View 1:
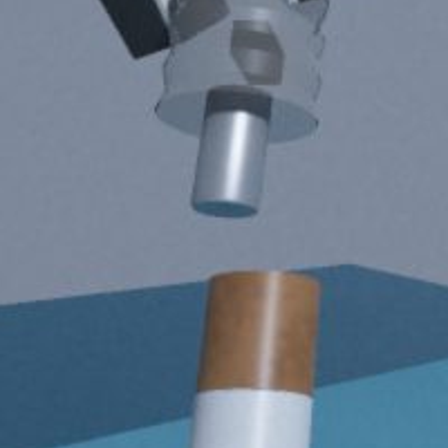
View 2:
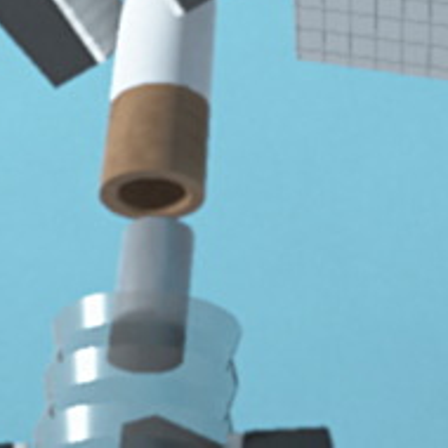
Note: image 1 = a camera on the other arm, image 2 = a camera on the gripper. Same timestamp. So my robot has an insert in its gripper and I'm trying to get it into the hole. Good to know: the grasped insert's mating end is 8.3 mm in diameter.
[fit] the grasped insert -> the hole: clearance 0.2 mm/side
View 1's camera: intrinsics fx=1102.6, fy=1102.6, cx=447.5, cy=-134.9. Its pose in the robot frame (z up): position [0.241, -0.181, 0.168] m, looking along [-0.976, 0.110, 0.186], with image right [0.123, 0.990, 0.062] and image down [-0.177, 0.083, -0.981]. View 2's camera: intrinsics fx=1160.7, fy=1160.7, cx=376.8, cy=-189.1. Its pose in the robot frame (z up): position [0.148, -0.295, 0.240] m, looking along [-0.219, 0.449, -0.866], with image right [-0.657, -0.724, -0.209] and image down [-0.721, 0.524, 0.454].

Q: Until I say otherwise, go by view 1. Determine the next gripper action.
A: Move the insert 5.7 mm right and 2.4 mm farther from the camera. Then push it straight in.
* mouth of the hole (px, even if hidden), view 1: (265, 283)
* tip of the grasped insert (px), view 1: (224, 209)
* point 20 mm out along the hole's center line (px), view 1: (280, 121)
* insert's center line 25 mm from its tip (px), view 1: (250, 19)
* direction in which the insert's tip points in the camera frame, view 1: [-0.03, 0.85, -0.52]
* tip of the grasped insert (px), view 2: (159, 232)
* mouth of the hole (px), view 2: (152, 196)
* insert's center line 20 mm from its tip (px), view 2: (138, 415)
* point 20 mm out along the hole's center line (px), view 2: (137, 361)
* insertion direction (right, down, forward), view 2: [-0.05, -0.69, 0.72]
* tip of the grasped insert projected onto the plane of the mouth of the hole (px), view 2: (164, 172)
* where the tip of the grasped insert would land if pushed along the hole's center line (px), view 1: (216, 276)
